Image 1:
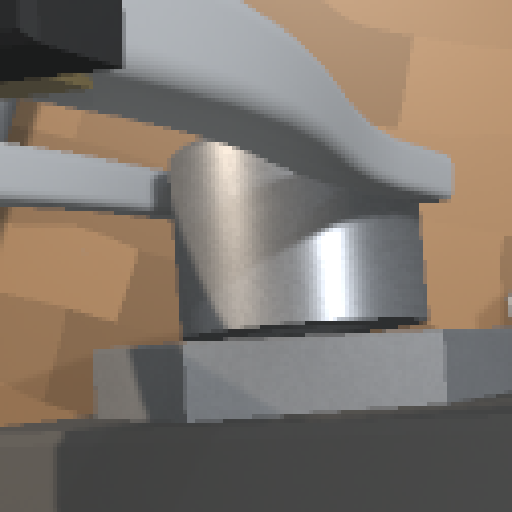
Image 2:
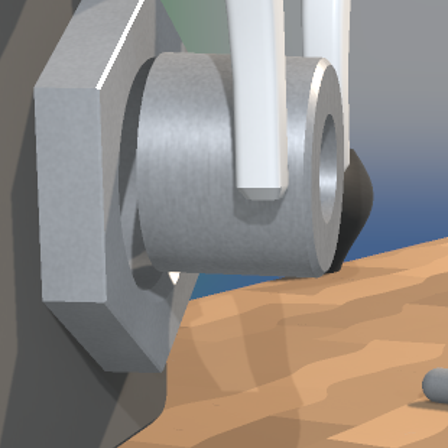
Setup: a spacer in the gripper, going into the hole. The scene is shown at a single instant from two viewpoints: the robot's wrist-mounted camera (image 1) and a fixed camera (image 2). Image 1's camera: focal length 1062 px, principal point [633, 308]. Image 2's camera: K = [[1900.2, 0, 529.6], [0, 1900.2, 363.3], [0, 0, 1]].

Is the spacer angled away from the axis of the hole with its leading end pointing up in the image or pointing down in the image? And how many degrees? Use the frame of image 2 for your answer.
up, 1°

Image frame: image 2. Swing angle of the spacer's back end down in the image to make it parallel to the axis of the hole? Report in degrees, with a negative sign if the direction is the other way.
-1

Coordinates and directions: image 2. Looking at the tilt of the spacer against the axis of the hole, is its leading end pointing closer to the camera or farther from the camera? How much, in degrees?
closer, 3°

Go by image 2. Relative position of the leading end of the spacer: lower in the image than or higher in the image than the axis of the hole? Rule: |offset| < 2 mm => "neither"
higher

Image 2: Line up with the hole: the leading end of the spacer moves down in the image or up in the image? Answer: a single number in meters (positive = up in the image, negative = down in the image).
-0.003
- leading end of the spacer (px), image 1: [309, 330]
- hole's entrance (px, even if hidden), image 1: [321, 338]
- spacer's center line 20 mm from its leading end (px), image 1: [298, 201]
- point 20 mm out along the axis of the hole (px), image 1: [315, 209]
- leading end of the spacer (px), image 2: [164, 162]
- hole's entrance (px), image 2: [157, 180]
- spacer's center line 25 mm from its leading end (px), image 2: [314, 168]
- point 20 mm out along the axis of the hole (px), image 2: [276, 182]
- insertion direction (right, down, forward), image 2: [-0.99, -0.03, 0.10]
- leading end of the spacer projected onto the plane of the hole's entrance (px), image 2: [157, 162]
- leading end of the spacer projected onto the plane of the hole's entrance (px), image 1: [309, 338]
